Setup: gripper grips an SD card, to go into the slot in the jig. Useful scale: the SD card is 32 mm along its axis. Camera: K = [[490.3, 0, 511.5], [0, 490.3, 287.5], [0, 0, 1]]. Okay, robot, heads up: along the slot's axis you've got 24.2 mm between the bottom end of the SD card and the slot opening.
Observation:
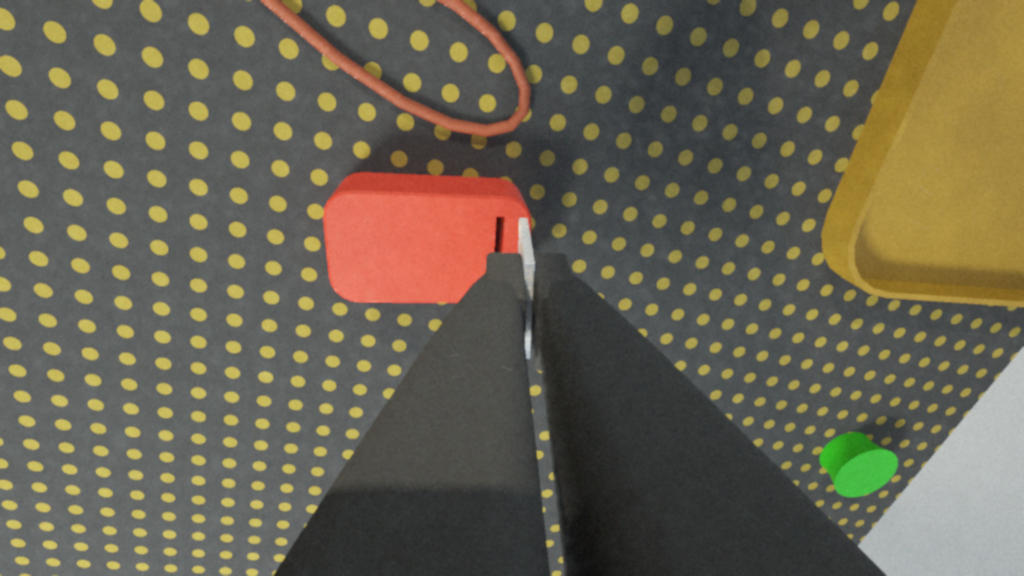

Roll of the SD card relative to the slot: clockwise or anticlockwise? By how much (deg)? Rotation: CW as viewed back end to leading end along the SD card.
anticlockwise, 3 degrees
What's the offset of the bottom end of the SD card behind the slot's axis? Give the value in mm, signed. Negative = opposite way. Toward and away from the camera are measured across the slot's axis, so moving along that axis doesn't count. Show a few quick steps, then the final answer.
Leading end at (521, 259), slot at (498, 252)
Gap along the axis ≈ 24.2 mm
Pushed straight in, it lands at (511, 229)
Its miss has a component of 18.2 px toward the viewer
Scale that way ≈ 2.84 px/mm
Offset = 18.2 / 2.84 = 6.4 mm
Final answer: -6.4
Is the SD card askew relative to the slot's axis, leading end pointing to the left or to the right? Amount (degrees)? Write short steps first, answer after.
Leading end at (521, 259)
30 mm back along its center line: (527, 309)
If it were straight, that would be at (540, 311)
The difference has a component of 11.6 px to the left
At about 4.43 px/mm, that's 11.6 / 4.43 = 2.6 mm
Its back end leans asin(2.6 / 30) = 5° that way, so its leading end points to the right
Final answer: right, 5 degrees
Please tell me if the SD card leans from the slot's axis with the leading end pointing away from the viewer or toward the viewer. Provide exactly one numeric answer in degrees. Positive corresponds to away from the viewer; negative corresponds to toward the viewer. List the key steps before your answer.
If it were straight, the SD card would be seen about 25° from end-on
It's seen about 22° from end-on
Its back end leans 25 - 22 = 3° toward the viewer, so its leading end points away from the viewer
Final answer: +3
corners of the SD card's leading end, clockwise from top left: (519, 217), (527, 218), (524, 297), (516, 297)
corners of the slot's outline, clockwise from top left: (496, 216), (505, 216), (500, 286), (491, 286)
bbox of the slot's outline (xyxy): [491, 216, 505, 286]
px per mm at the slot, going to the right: 3.0
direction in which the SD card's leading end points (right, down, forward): [-0.02, -0.43, 0.90]
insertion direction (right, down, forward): [-0.12, -0.45, 0.89]
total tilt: 6 degrees
